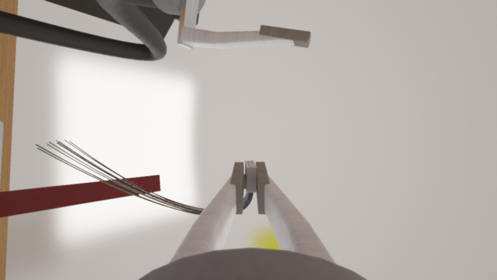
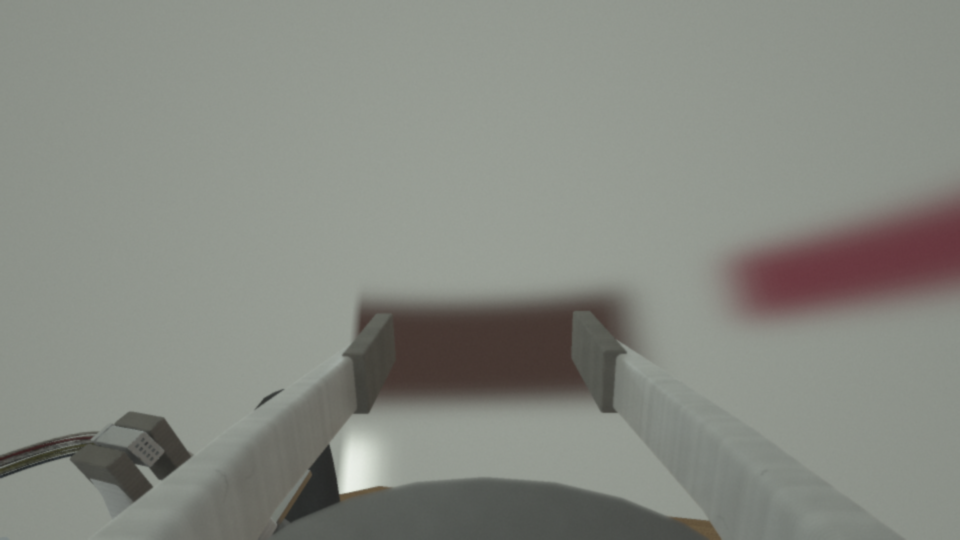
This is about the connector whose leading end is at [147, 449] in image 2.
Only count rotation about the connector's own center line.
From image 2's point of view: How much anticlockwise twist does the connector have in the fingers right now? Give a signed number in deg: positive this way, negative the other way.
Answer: 6
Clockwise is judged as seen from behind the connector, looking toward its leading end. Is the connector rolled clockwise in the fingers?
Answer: yes
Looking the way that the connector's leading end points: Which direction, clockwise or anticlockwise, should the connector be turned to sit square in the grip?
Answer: anticlockwise
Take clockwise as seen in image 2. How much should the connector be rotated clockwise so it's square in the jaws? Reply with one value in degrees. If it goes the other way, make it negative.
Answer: 6
